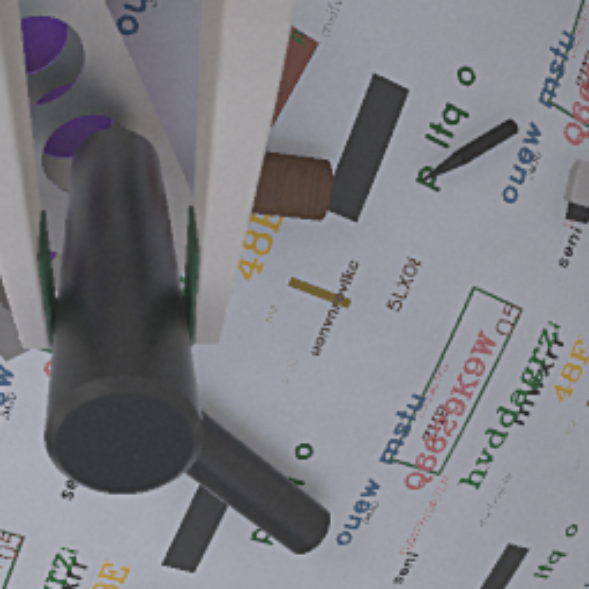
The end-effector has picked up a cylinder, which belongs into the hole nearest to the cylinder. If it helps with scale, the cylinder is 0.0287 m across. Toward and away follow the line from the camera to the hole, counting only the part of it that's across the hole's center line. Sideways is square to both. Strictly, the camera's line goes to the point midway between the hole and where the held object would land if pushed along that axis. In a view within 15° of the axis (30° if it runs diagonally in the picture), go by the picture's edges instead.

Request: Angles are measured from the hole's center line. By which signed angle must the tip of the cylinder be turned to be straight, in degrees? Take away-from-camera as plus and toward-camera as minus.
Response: -15°
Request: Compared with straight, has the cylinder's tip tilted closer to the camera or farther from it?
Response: Farther from the camera.
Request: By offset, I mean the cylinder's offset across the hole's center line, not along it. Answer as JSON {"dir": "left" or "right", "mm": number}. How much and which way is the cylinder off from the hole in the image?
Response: {"dir": "right", "mm": 6.5}
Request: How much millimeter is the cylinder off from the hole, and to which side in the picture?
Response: 6.5 mm to the right
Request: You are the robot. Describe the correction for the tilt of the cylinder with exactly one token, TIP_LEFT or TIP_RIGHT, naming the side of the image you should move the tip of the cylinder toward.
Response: TIP_LEFT
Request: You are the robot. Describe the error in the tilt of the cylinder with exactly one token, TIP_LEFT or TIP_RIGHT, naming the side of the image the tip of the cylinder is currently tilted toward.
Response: TIP_RIGHT
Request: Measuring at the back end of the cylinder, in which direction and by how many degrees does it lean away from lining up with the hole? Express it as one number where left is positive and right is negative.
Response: +9°
